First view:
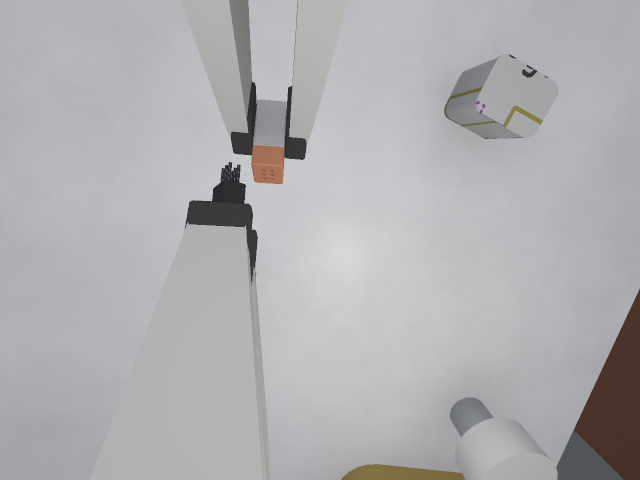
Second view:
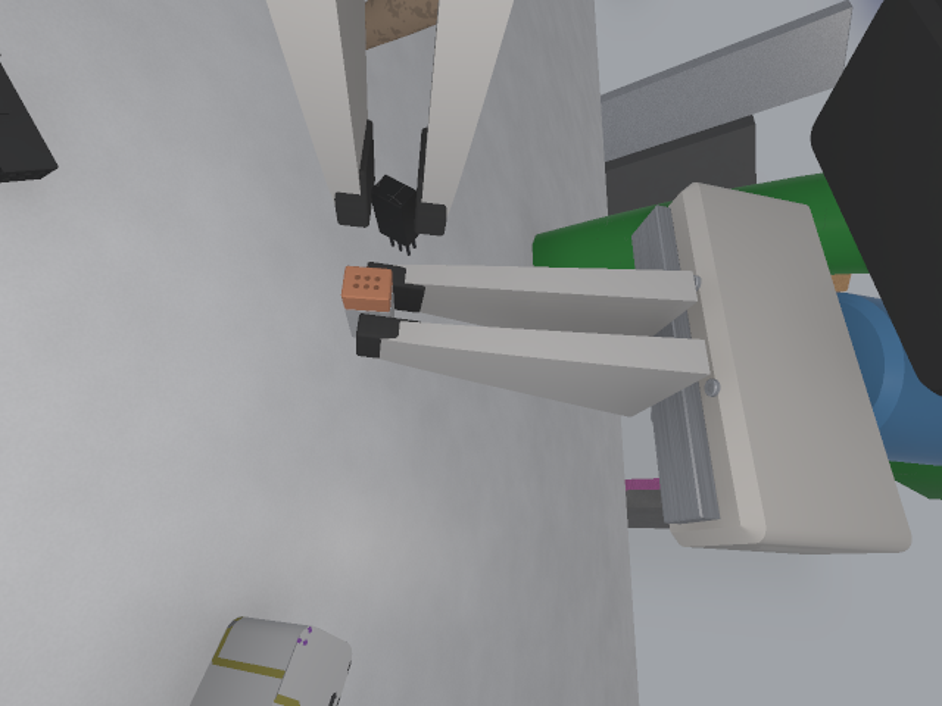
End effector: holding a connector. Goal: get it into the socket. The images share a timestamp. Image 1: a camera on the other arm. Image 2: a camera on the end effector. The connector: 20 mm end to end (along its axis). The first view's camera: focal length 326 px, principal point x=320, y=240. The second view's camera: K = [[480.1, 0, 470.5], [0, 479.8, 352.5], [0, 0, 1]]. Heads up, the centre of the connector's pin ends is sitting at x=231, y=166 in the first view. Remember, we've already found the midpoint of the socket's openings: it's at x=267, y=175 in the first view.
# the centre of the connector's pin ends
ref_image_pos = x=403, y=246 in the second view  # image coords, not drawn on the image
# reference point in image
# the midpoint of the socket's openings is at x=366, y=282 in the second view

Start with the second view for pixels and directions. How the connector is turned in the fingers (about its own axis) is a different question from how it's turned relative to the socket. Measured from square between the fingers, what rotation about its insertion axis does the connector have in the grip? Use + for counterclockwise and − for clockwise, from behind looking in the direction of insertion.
-32°
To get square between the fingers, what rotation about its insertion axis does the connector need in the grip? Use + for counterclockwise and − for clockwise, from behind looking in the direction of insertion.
32°
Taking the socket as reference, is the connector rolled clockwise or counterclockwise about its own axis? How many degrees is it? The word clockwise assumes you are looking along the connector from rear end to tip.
clockwise, 32 degrees
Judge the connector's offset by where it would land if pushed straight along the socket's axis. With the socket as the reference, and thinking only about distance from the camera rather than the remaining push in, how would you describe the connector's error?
Further from the camera than the target
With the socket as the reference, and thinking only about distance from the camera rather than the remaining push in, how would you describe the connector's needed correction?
Closer to the camera
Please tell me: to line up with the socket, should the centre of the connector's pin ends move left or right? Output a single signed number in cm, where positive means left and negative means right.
+1.02
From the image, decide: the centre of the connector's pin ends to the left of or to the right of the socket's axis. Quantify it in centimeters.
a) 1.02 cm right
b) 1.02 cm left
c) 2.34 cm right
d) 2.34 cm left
a
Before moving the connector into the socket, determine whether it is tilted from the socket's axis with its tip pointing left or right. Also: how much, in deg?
right, 6 degrees
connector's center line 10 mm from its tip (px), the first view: x=228, y=200
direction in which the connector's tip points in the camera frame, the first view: [0.03, -0.98, 0.21]
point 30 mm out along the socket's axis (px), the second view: x=353, y=201
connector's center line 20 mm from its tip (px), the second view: x=393, y=191
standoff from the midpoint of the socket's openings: 0.31 cm
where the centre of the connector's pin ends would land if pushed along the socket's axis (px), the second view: x=403, y=253
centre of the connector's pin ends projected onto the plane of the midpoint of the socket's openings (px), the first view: x=232, y=157
